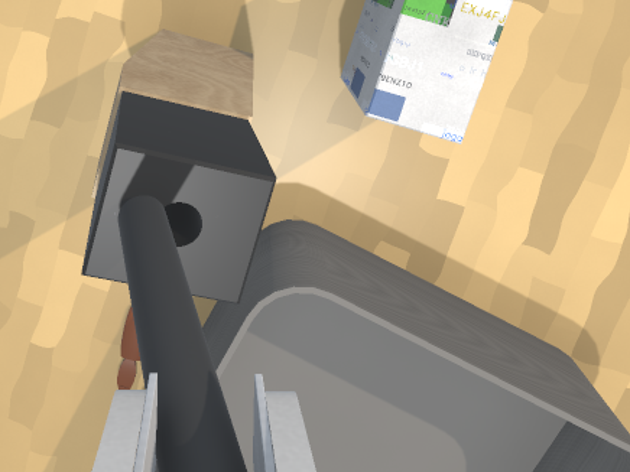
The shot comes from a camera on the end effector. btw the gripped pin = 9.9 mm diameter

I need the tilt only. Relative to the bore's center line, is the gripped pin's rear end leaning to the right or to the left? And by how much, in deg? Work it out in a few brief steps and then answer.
Tip at [141, 214]
50 mm back along its center line: [182, 387]
If it were straight, that would be at [137, 380]
The difference has a component of 44.1 px to the right
At about 7.43 px/mm, that's 44.1 / 7.43 = 5.9 mm
Its rear end leans asin(5.9 / 50) = 7° that way, so its tip points to the left
=> Right, 7 deg
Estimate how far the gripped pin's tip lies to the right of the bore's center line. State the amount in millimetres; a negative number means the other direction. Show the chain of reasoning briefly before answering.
Tip at [141, 214], bore at [178, 224]
Gap along the axis ≈ 1.6 mm
Pushed straight in, it lands at [141, 211]
Its miss has a component of 36.6 px to the left
Scale that way ≈ 4.72 px/mm
Offset = 36.6 / 4.72 = 7.8 mm
=> -7.8
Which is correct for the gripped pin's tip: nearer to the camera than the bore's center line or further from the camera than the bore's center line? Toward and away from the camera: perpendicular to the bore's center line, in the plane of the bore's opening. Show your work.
Tip at [141, 214], bore at [178, 224]
Gap along the axis ≈ 1.6 mm
Pushed straight in, it lands at [141, 211]
Its miss has a component of 15.8 px nearer to the camera
Scale that way ≈ 4.37 px/mm
Offset = 15.8 / 4.37 = 3.6 mm
=> Nearer
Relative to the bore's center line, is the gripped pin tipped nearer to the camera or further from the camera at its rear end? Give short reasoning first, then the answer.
If it were straight, the gripped pin would be seen about 26° from end-on
It's seen about 28° from end-on
Its rear end leans 28 - 26 = 2° further from the camera, so its tip points nearer to the camera
=> Further
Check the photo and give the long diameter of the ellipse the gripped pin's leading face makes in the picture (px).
37 px
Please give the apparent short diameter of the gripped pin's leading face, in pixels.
33 px
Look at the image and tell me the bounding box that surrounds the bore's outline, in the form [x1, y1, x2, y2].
[154, 202, 202, 246]
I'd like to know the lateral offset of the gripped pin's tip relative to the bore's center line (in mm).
8.6 mm
